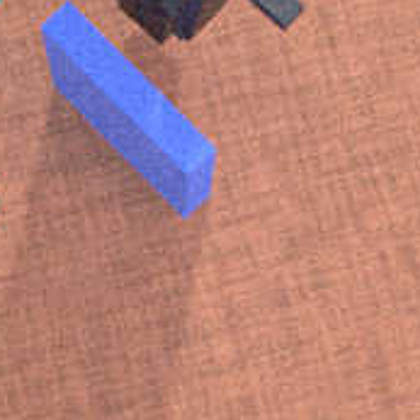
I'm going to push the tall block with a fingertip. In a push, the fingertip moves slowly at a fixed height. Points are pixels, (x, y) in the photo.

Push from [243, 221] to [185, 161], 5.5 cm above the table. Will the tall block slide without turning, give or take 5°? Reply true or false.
true
